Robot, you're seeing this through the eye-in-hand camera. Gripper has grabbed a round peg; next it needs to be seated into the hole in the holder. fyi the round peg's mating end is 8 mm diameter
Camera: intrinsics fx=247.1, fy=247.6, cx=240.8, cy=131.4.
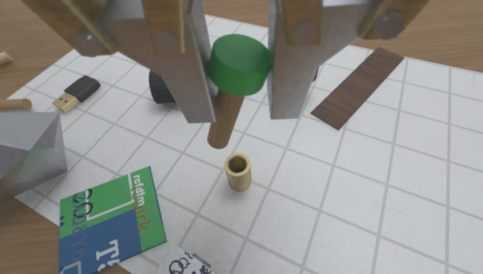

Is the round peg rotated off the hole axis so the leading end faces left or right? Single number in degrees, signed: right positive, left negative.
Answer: -17
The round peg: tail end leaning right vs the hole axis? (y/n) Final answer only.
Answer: Yes
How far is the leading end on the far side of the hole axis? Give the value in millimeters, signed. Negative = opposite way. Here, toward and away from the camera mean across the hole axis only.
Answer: -6.0
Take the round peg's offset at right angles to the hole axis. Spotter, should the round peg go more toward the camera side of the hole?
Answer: No
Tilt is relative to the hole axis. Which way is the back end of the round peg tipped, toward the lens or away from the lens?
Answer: Toward the lens
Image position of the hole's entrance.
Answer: (237, 163)
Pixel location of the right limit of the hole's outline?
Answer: (246, 162)
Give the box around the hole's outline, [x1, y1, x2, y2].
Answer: [228, 156, 246, 171]
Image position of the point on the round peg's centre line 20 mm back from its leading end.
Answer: (228, 104)
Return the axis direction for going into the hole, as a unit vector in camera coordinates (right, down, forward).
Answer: [0.06, 0.58, 0.81]
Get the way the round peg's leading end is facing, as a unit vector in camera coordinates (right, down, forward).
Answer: [-0.23, 0.57, 0.79]
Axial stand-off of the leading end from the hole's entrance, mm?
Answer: 32.0 mm
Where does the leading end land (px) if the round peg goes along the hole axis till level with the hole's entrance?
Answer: (227, 177)
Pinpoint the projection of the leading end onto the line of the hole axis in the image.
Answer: (231, 124)
